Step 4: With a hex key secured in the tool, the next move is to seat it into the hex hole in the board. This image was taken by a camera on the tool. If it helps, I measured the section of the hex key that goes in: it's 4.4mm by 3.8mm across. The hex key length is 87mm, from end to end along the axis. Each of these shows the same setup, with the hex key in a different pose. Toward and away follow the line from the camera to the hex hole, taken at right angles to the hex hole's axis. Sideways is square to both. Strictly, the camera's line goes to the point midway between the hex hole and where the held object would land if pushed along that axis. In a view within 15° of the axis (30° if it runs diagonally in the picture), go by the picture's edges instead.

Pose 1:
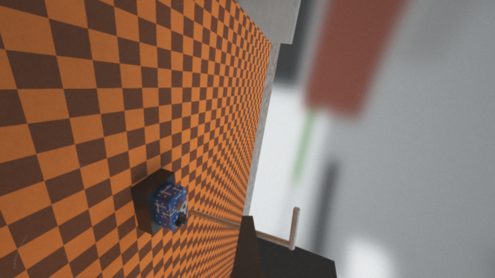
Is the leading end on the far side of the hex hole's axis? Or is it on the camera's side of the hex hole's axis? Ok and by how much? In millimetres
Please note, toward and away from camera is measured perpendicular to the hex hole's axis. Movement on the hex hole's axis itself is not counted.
7 mm to the camera's side
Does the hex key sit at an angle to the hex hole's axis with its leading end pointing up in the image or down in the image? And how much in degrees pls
2.5° down
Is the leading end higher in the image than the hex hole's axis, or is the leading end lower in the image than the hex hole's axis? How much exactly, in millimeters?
2 mm lower
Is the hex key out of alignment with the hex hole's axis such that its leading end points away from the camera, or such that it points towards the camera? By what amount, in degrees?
6.7° away
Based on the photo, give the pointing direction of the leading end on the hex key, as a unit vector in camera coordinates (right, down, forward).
[-0.93, -0.14, 0.33]

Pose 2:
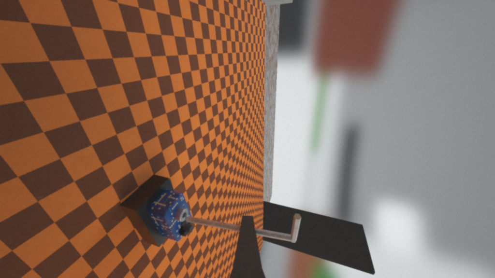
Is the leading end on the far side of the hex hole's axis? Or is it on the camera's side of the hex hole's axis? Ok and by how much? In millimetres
5 mm to the far side
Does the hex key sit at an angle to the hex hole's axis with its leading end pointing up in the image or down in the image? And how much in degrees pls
5.8° down
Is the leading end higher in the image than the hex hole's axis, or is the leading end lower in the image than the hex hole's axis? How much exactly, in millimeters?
2 mm lower
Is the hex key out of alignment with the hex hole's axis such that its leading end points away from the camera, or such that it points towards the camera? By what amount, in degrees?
3.2° towards
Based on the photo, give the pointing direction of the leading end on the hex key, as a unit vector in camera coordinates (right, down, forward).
[-0.97, -0.07, 0.21]

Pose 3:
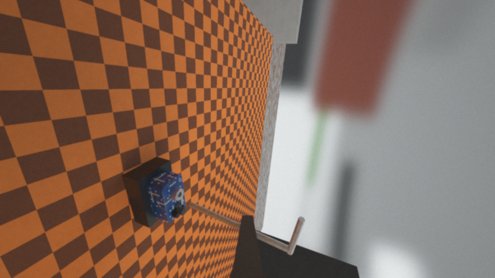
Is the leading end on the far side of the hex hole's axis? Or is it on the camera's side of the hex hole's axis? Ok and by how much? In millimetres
6 mm to the far side
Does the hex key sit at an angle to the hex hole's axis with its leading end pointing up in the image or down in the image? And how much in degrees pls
4.2° up
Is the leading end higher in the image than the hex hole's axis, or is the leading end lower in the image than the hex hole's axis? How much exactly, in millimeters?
4 mm lower
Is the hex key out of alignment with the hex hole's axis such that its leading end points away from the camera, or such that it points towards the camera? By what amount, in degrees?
4.2° towards
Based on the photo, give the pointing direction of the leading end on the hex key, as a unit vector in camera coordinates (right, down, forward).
[-0.92, -0.27, 0.28]

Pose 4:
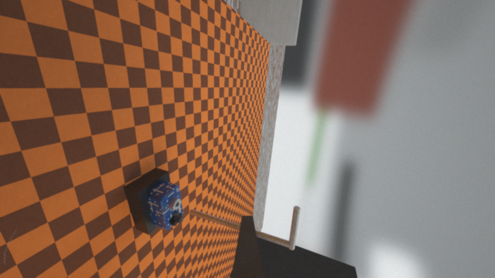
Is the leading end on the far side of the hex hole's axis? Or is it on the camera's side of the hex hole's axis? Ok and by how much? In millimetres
3 mm to the camera's side
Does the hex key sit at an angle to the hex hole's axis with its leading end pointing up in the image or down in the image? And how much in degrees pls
1.6° down
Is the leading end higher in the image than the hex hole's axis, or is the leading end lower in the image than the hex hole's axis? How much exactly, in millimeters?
1 mm lower
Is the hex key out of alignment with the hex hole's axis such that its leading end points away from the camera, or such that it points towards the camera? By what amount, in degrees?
1.8° away
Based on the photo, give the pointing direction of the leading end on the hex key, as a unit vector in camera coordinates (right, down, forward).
[-0.93, -0.14, 0.33]
